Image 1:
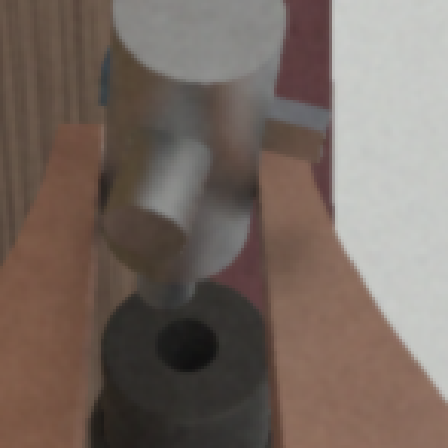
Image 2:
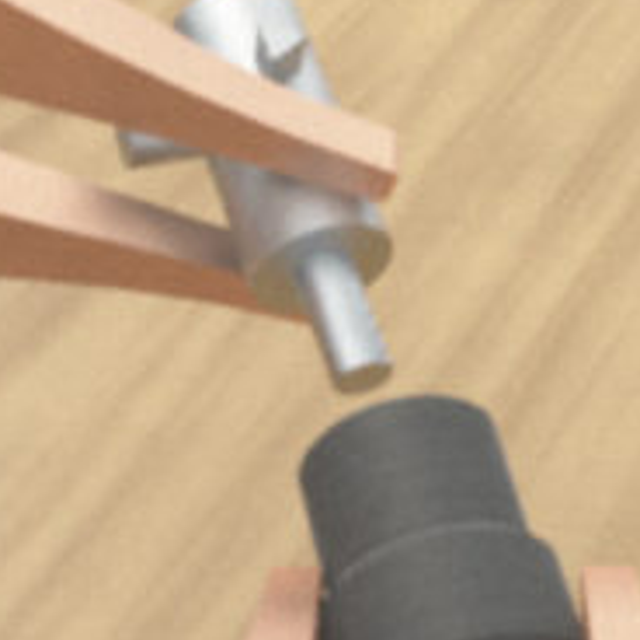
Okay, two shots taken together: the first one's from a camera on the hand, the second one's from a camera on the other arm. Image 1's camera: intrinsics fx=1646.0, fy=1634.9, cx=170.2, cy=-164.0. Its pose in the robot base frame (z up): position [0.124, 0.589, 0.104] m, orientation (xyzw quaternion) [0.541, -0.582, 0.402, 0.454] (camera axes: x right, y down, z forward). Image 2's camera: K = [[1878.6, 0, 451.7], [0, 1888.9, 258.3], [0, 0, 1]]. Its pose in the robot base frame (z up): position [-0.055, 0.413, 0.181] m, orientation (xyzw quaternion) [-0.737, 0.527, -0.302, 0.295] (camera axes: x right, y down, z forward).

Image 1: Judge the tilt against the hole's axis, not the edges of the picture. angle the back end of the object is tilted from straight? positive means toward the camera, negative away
+7°
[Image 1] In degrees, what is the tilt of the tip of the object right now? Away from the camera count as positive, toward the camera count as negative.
+7°
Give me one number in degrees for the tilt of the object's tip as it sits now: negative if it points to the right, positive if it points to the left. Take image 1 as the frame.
+4°
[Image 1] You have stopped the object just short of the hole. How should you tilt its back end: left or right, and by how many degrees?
Left, 4°
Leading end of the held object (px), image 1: (165, 284)
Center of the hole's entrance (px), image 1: (187, 345)
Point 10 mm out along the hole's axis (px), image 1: (187, 284)
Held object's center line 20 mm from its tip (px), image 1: (179, 170)
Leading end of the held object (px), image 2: (364, 379)
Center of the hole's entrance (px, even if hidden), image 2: (397, 453)
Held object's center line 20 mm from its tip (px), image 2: (299, 205)
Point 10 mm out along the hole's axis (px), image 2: (371, 362)
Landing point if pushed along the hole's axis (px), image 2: (389, 468)
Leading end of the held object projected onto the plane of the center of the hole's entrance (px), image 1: (165, 344)
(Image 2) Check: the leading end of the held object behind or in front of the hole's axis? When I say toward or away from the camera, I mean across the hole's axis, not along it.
Behind
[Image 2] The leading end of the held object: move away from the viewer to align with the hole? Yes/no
No
